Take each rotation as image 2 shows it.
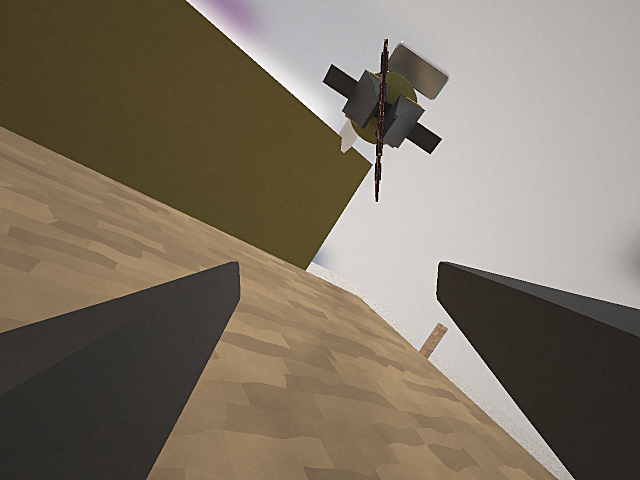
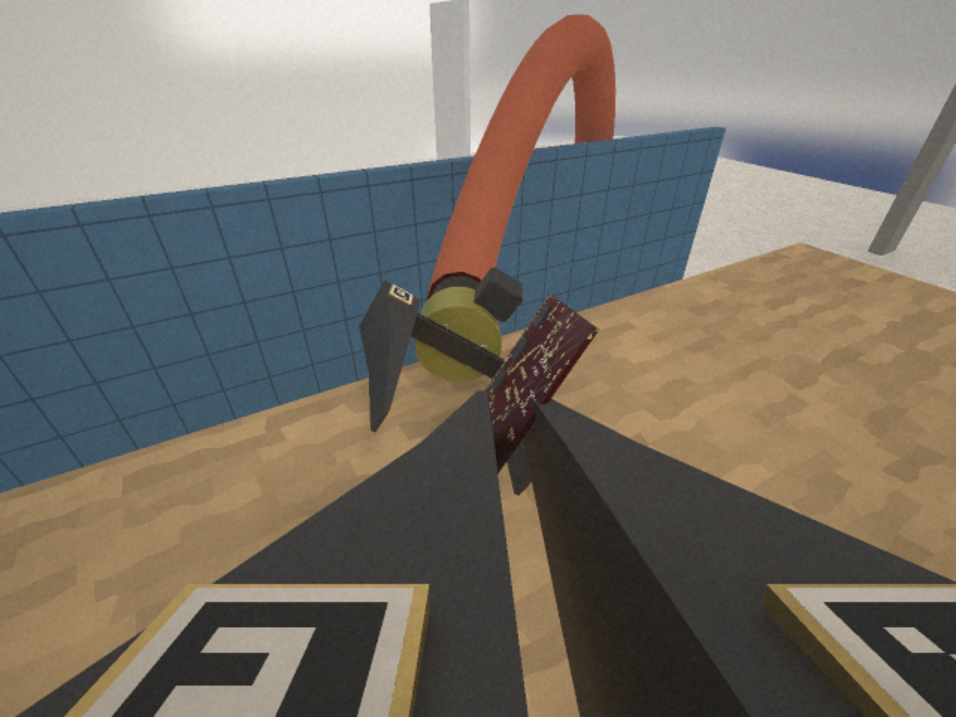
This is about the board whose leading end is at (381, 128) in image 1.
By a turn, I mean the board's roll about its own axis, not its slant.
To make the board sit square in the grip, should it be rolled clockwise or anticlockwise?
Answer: anticlockwise
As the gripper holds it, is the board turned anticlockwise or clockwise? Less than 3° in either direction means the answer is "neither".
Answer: clockwise
